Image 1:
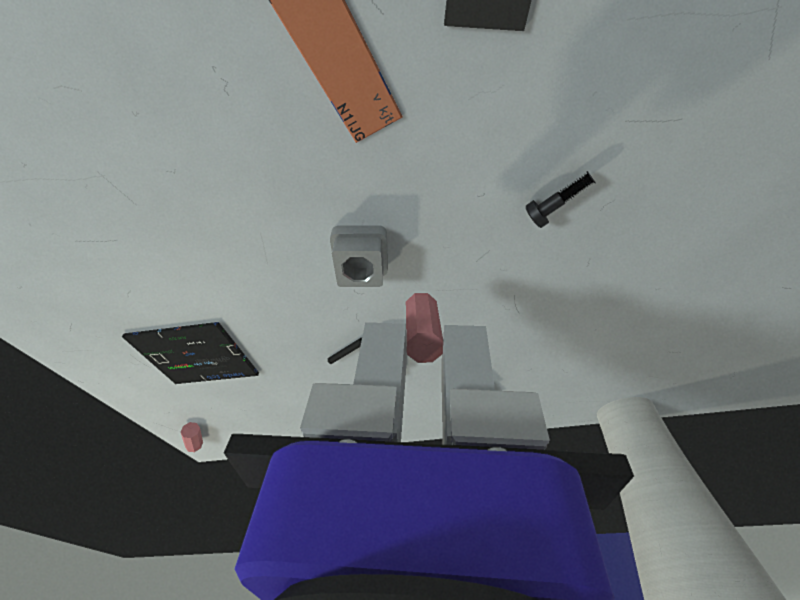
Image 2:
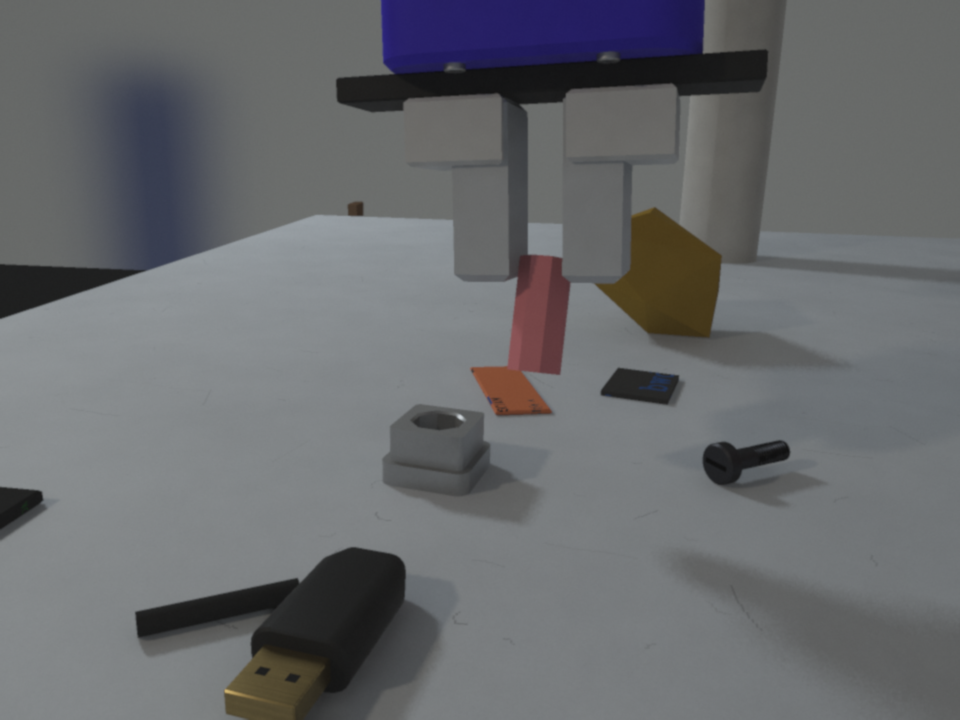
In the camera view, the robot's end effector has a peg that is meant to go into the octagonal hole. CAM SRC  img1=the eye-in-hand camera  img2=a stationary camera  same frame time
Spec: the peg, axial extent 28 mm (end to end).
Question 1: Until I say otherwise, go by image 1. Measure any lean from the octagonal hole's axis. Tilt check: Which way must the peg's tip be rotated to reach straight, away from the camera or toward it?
The tip must be rotated 17° toward the camera.
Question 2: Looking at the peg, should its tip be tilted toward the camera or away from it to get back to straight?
toward
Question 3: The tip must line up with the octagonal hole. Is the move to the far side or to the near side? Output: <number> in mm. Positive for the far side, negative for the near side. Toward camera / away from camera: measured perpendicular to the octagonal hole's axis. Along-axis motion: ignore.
-3.0
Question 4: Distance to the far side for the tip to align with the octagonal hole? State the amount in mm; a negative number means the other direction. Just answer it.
-3.0
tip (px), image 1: [421, 306]
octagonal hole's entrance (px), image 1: [358, 269]
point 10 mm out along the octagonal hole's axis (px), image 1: [356, 285]
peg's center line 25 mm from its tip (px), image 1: [424, 342]
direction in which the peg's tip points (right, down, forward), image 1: [0.00, -0.49, 0.87]
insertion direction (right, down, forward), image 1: [0.00, -0.72, 0.70]
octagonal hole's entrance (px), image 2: [438, 419]
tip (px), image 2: [533, 372]
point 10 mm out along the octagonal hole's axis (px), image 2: [438, 384]
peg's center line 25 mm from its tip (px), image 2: [545, 272]
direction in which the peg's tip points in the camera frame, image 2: [-0.11, 0.99, 0.00]
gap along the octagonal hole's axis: 17.9 mm
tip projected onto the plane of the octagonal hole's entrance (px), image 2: [530, 439]
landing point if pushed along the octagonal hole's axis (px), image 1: [419, 277]
